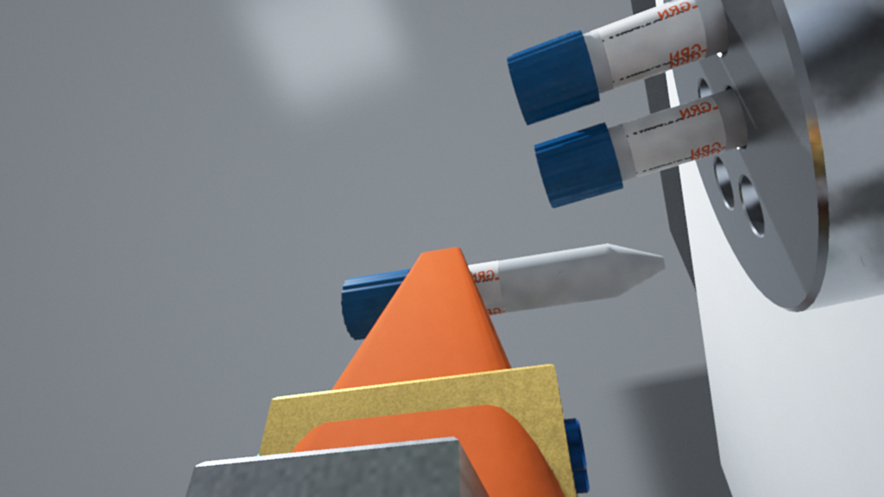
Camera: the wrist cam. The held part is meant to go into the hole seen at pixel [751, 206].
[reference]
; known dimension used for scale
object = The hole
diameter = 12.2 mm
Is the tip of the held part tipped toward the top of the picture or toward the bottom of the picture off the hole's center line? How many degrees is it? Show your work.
Tip at (663, 262)
50 mm back along its center line: (419, 299)
If it were straight, that would be at (431, 319)
The difference has a component of 22.8 px toward the top of the picture
At about 4.59 px/mm, that's 22.8 / 4.59 = 5.0 mm
Its back end leans asin(5.0 / 50) = 6° that way, so its tip points toward the bottom of the picture
=> down, 6°

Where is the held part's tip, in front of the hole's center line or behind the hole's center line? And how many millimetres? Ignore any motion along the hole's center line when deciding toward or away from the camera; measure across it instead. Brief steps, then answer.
Tip at (663, 262), hole at (751, 206)
Gap along the axis ≈ 18.7 mm
Pushed straight in, it lands at (766, 237)
Its miss has a component of 4.9 px toward the viewer
Scale that way ≈ 1.43 px/mm
Offset = 4.9 / 1.43 = 3.4 mm
=> in front, 3.4 mm

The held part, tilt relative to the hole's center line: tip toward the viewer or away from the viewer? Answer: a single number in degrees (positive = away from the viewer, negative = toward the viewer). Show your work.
If it were straight, the held part would be seen about 85° from end-on
It's seen about 78° from end-on
Its back end leans 85 - 78 = 7° toward the viewer, so its tip points away from the viewer
=> 7
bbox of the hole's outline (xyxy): [739, 176, 763, 235]
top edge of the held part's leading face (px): (661, 256)
